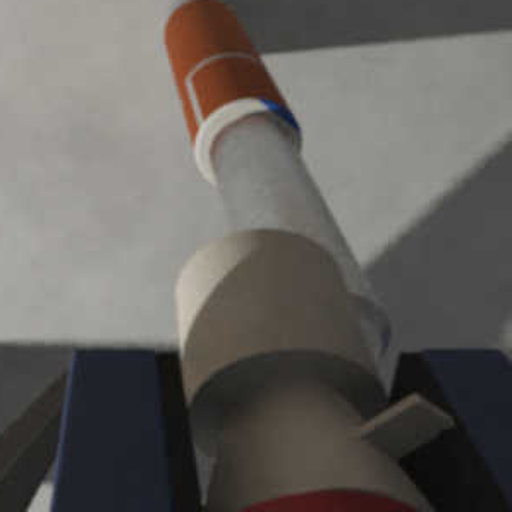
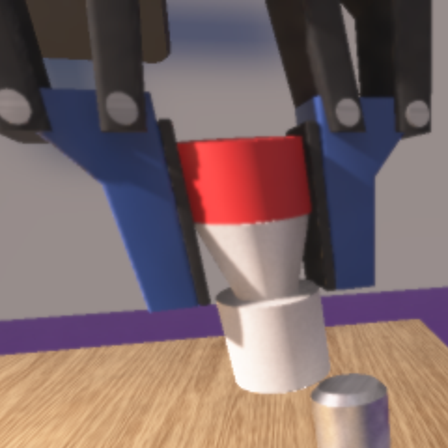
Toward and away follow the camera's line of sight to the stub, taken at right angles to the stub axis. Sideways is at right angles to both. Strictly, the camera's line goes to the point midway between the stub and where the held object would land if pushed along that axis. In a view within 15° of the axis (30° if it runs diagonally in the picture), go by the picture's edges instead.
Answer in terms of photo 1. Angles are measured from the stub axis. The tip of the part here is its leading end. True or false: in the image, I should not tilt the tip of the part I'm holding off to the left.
False
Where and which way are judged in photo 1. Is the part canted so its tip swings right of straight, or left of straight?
Right
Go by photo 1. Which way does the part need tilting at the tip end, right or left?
Left
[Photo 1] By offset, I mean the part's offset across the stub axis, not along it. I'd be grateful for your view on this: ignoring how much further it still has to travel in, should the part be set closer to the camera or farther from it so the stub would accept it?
farther
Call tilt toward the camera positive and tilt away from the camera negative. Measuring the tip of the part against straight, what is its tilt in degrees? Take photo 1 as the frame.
+3°
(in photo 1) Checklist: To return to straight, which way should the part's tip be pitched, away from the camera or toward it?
The tip should be pitched 3° away from the camera.
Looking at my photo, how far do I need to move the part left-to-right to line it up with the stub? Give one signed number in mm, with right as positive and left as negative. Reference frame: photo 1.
+6.9 mm
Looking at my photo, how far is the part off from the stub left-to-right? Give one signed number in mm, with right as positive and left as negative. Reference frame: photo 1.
-6.9 mm
